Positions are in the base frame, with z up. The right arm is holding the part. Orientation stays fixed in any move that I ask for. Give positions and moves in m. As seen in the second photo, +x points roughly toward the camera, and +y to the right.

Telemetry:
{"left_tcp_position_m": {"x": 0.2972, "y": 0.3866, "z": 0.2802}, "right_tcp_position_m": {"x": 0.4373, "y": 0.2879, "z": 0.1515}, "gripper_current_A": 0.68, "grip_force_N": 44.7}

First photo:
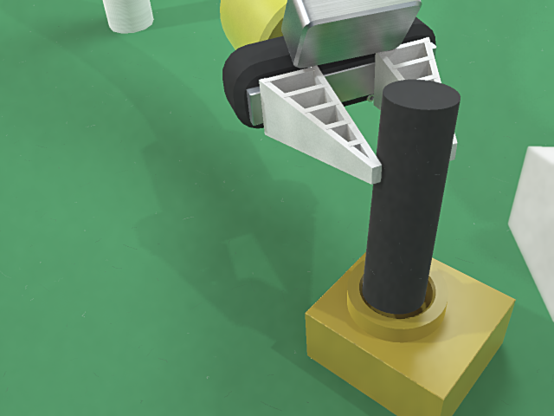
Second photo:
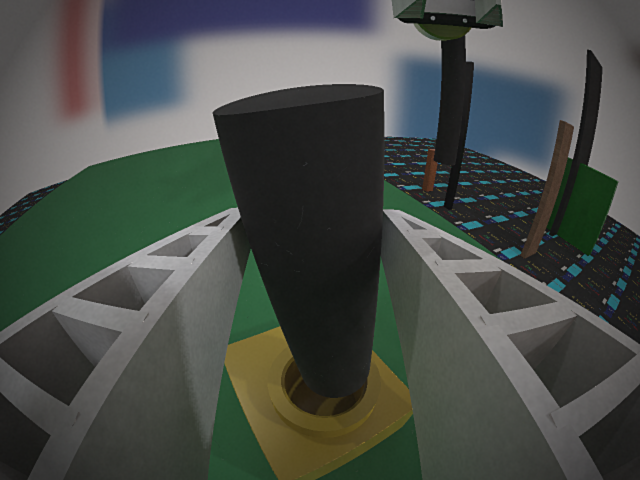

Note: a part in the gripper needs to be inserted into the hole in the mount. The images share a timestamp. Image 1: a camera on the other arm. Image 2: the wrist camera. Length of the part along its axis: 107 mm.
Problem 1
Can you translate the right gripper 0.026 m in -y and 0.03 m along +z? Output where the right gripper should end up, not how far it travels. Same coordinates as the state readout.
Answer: {"x": 0.4373, "y": 0.2619, "z": 0.1815}
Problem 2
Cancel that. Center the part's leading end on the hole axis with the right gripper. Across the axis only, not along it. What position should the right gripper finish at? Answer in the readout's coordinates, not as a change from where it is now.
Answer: {"x": 0.4422, "y": 0.2832, "z": 0.1515}
